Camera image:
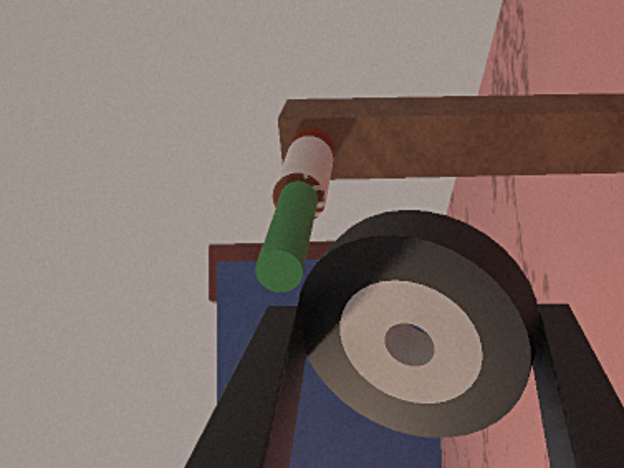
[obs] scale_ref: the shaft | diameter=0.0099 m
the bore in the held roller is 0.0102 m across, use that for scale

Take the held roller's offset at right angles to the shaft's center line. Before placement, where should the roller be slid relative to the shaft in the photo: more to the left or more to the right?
It should be slid more to the left.

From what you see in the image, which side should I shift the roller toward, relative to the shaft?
The left

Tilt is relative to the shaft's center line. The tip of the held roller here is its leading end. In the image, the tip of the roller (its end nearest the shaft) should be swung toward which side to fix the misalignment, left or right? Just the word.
left

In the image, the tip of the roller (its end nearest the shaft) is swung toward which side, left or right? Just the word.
right

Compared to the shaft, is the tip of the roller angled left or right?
Right.

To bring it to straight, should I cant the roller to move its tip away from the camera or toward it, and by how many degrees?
Tip away from the camera, 7°

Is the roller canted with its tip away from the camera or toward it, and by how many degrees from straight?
Tip toward the camera, 7°

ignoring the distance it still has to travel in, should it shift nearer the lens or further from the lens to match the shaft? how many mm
nearer the lens, 2.0 mm

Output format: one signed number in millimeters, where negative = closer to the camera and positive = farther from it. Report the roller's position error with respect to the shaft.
2.0

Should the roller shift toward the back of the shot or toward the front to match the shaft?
Toward the front
